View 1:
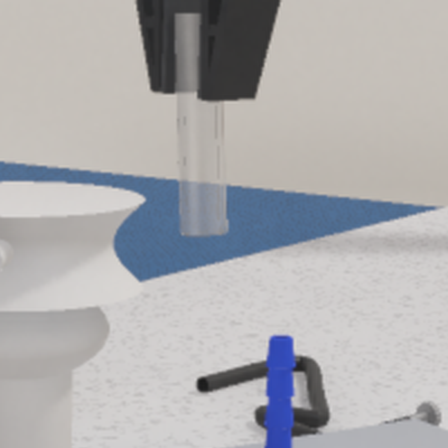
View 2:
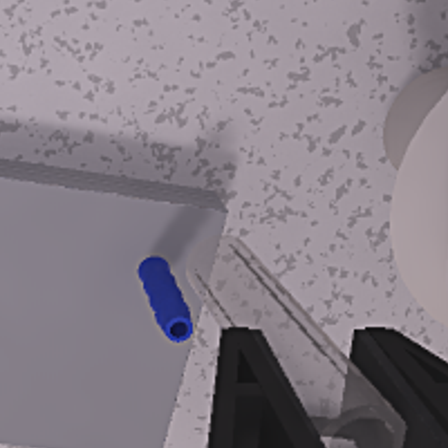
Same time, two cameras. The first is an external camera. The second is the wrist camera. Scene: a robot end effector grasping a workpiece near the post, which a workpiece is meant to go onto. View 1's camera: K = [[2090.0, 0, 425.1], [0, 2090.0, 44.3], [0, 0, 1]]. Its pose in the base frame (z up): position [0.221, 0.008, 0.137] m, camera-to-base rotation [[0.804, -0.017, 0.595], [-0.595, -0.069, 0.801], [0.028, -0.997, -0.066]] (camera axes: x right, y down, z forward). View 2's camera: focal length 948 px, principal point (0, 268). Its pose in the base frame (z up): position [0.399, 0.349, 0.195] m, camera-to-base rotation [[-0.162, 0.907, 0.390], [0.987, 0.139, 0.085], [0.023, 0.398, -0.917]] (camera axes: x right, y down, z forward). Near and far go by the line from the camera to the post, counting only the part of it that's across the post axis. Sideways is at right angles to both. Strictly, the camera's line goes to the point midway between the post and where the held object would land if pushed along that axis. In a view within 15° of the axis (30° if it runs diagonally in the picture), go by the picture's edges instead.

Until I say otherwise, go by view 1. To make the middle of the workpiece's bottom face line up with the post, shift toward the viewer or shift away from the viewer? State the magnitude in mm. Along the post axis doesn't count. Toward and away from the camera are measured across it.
Away, 16.6 mm
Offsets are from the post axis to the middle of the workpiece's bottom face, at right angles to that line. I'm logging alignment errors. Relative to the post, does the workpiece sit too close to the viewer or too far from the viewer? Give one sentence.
It sits too close to the viewer.
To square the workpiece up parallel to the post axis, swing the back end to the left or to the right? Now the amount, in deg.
Right, 3°
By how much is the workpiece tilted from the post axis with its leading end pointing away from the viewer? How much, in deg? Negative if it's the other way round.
-4
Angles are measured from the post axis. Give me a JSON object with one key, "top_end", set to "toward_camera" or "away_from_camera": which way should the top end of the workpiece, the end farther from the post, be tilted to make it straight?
{"top_end": "toward_camera"}
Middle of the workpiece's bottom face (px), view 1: (203, 234)
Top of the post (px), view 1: (281, 337)
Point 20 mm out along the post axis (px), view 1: (283, 248)
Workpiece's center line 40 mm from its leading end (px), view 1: (198, 47)
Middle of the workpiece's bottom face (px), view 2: (217, 264)
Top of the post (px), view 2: (179, 329)
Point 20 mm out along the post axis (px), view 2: (202, 385)
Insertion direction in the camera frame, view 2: [-0.02, -0.40, 0.92]
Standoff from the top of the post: 25.7 mm
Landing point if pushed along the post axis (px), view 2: (183, 206)
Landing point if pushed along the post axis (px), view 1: (201, 352)
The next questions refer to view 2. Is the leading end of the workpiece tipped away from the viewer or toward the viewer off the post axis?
Toward
